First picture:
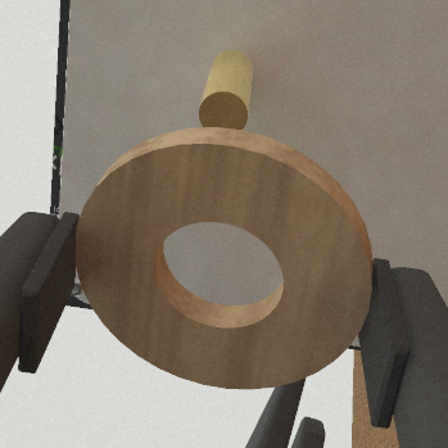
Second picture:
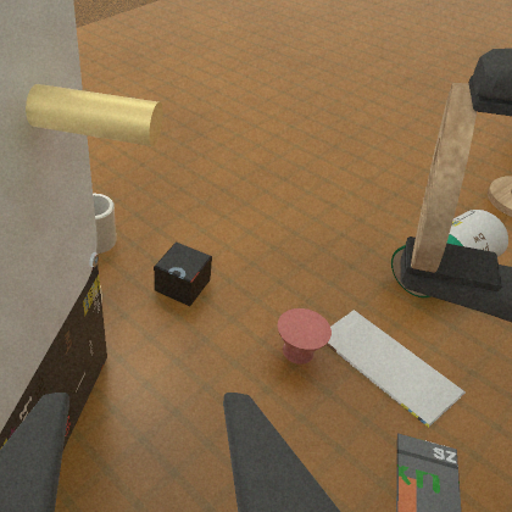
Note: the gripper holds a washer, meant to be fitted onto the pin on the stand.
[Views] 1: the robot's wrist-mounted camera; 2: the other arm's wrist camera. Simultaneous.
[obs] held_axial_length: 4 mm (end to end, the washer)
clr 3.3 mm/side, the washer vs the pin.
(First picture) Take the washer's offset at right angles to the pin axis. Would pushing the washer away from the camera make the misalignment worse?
No
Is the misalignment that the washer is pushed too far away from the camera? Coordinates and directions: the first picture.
No
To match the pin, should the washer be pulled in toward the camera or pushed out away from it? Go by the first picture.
Pushed out
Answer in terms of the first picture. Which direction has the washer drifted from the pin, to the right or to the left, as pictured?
It has drifted to the right.
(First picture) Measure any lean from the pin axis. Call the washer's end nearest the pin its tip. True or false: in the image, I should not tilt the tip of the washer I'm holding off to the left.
False
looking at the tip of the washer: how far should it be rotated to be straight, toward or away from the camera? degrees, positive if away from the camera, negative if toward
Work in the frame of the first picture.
+7°
